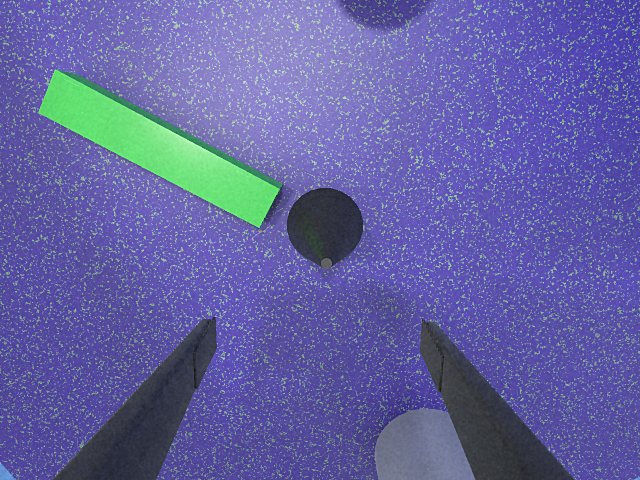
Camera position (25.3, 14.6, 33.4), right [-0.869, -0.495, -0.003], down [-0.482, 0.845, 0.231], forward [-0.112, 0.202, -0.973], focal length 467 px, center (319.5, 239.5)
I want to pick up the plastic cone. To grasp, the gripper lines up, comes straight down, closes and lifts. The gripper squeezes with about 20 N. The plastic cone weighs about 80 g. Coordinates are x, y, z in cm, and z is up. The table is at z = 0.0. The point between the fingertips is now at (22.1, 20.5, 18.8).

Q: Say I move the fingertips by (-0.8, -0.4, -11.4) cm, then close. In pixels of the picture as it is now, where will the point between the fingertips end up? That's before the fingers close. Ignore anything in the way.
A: (335, 250)

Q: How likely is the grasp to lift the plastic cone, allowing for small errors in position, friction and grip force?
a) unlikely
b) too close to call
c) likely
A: c
